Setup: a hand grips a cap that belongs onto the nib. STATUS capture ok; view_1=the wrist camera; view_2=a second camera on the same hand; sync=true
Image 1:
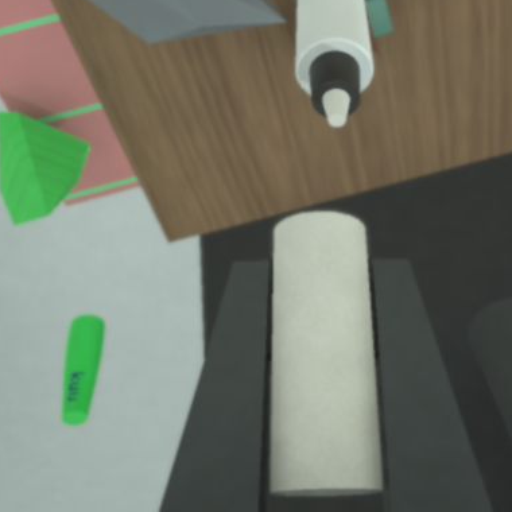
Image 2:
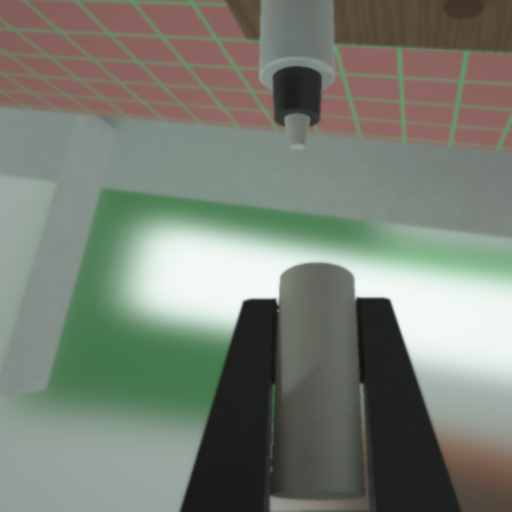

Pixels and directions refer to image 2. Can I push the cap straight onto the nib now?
Not yet. Tilt the cap's rear end 17 deg farther from the camera, pivoting on its leading end. Move the cap 4.4 mm left. Then push it straight on.
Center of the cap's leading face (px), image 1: (319, 230)
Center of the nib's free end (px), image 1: (337, 120)
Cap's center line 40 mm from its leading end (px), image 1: (326, 483)
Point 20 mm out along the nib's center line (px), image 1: (340, 185)
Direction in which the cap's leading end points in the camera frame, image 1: [-0.02, -0.82, 0.57]
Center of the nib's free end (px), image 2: (297, 146)
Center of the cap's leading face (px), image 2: (316, 278)
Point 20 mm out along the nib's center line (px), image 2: (297, 228)
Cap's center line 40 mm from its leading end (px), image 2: (317, 488)
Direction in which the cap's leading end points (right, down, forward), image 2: [0.01, -0.81, 0.59]
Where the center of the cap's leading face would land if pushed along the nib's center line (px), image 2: (315, 146)
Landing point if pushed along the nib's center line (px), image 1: (317, 120)
